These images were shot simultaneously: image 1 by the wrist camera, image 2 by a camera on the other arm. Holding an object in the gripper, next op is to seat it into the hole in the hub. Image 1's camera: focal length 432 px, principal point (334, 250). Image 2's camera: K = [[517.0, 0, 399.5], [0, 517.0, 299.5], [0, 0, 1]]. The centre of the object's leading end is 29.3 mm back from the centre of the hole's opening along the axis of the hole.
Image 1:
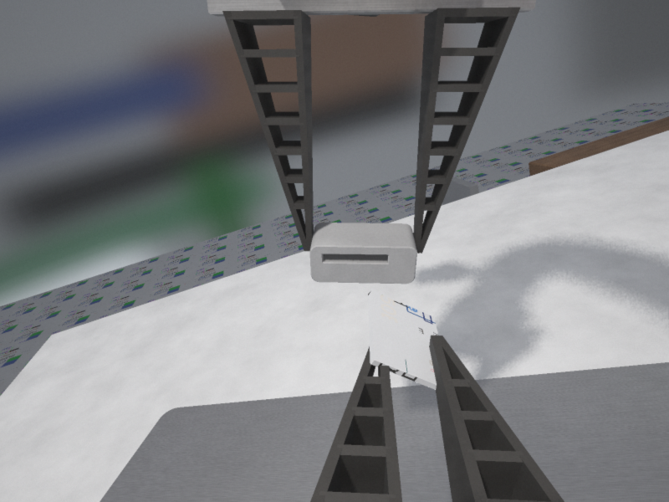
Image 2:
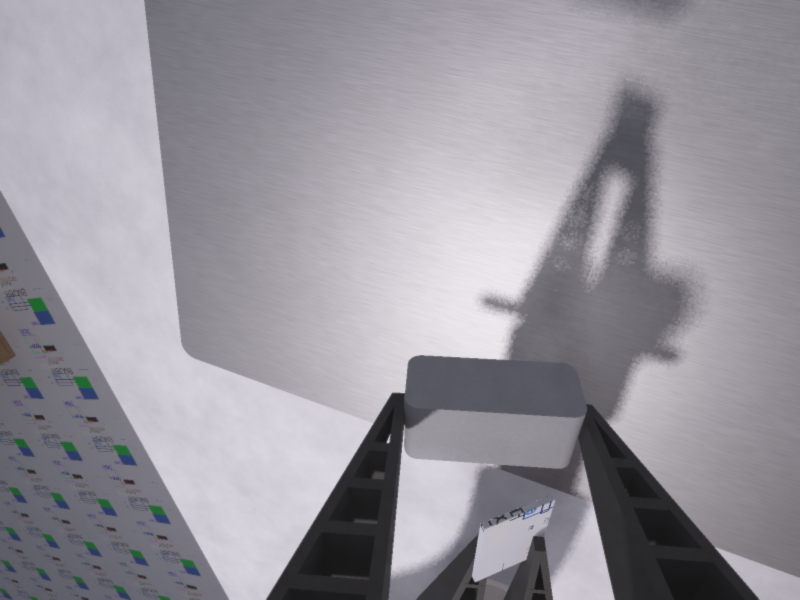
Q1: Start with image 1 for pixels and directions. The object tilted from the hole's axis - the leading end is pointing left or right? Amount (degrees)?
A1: 0°
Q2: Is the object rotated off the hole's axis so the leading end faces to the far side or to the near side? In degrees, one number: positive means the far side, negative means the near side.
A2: 1
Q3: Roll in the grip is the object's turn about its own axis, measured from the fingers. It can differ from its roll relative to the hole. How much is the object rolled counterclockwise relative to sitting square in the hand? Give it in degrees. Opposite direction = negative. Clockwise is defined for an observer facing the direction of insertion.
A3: -27
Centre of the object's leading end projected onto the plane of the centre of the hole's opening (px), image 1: (395, 259)
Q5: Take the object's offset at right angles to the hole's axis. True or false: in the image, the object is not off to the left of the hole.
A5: True
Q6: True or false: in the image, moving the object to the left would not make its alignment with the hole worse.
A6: True
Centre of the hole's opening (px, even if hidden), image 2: (473, 444)
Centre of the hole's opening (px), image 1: (355, 259)
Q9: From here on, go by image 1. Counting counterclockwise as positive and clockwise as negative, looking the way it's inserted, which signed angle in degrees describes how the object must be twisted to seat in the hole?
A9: 27°
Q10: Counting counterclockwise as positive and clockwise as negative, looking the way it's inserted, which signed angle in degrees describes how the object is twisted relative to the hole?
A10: -27°
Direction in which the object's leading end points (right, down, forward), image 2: [-0.01, -0.80, -0.60]
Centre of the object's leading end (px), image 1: (401, 305)
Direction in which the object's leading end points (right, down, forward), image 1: [0.05, -0.50, 0.87]
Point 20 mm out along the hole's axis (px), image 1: (354, 288)
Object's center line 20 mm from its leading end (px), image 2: (510, 546)
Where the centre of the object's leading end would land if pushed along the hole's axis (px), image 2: (534, 449)
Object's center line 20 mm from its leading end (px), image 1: (407, 346)
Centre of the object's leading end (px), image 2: (518, 511)
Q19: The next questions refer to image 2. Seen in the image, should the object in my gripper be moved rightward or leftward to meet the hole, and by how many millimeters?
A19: Leftward, 15.2 mm
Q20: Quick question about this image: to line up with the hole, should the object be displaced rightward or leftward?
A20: It should be displaced leftward.
